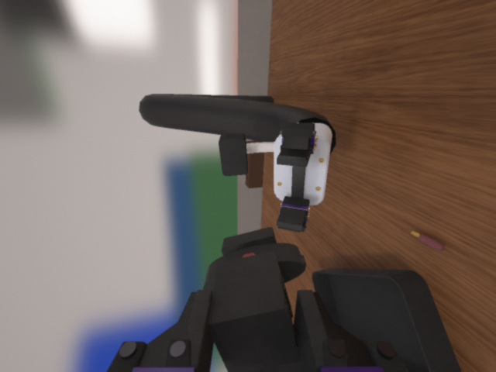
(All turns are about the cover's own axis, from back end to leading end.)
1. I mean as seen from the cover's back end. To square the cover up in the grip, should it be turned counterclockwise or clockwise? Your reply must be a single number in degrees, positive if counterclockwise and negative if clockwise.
-16
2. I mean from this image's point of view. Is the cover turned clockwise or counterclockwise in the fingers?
Counterclockwise
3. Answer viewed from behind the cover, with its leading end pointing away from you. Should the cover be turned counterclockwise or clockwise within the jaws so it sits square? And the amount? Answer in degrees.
16° clockwise
